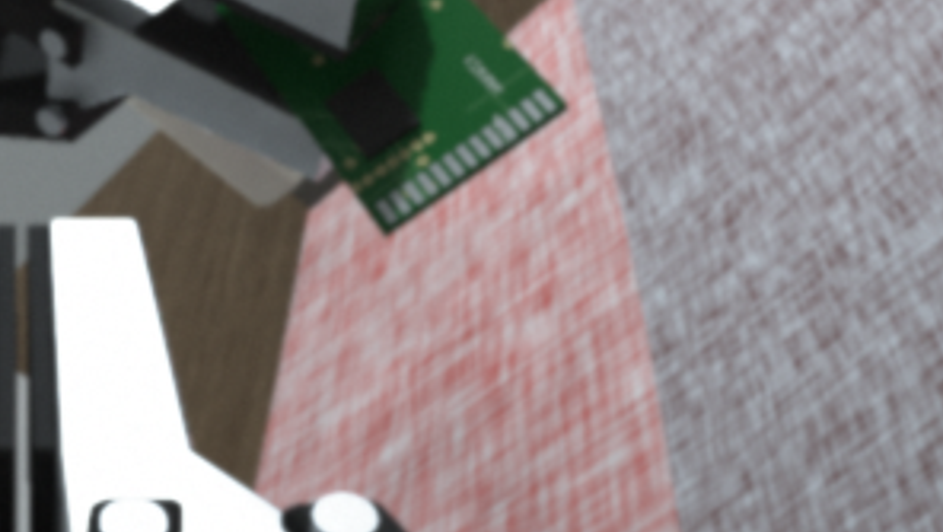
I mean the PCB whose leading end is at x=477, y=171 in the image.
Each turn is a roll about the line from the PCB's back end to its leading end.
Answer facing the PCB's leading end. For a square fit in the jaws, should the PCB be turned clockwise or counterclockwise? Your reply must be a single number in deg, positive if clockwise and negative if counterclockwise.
+32
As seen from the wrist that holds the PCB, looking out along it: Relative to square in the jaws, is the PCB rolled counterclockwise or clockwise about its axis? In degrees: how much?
Clockwise, 32 degrees
